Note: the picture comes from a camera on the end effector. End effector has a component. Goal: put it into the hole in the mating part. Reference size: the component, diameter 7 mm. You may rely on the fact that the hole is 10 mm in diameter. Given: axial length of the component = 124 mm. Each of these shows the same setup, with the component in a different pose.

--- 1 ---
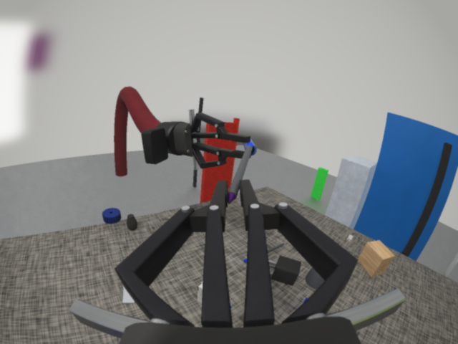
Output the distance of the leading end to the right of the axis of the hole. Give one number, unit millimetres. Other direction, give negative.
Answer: -1
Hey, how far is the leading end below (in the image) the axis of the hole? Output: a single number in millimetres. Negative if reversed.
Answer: -7
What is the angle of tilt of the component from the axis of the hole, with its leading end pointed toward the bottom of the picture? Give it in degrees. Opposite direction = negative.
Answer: -6

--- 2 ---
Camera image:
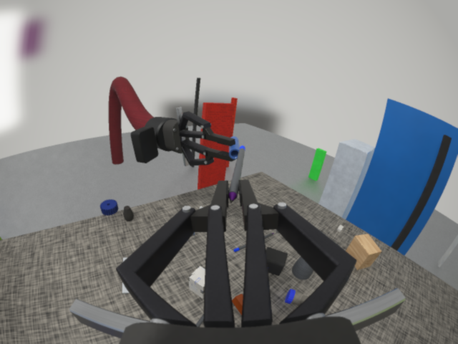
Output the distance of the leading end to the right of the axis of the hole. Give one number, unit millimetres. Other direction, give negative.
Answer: 11
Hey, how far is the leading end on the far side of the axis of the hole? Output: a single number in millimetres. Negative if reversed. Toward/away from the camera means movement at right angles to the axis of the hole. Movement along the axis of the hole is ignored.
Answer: -7
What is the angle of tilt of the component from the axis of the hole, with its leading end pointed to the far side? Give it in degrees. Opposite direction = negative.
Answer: 4
